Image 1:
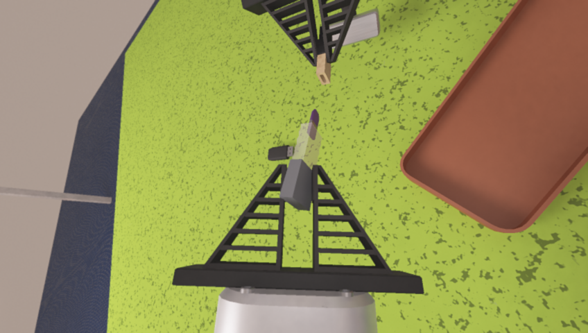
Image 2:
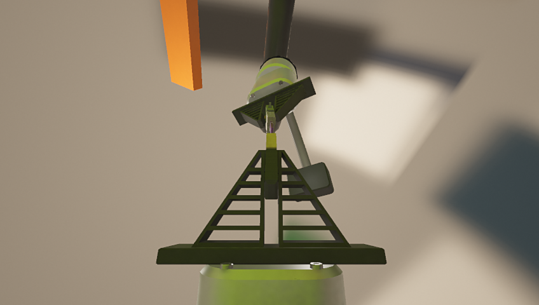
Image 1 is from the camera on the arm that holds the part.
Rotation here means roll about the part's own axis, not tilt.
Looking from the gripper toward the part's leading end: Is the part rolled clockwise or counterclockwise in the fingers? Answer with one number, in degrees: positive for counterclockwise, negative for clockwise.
27

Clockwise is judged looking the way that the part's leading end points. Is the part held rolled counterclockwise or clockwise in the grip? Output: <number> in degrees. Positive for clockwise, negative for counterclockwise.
-27

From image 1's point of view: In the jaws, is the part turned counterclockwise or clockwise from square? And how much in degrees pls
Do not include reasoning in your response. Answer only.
27° counterclockwise
